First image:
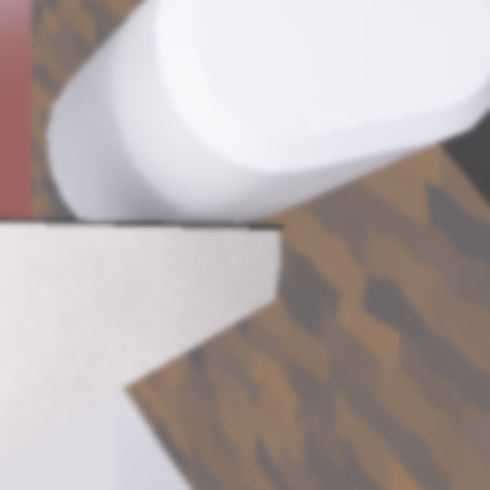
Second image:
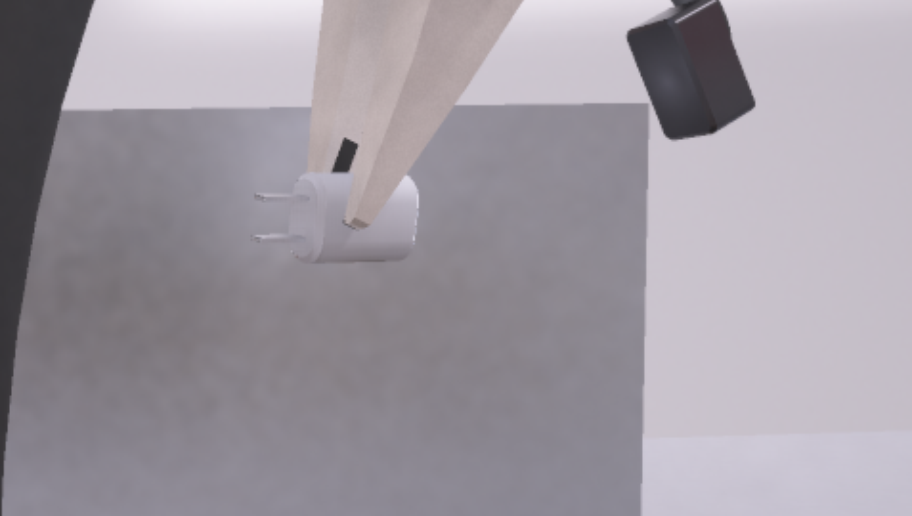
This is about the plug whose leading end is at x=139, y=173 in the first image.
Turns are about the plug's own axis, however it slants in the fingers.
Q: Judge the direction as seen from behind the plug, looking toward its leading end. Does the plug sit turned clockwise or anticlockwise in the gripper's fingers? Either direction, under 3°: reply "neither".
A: anticlockwise
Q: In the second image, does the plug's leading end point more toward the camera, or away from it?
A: toward
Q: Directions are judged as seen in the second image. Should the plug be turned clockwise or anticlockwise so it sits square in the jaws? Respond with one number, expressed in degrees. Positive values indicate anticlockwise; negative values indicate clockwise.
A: +13.0
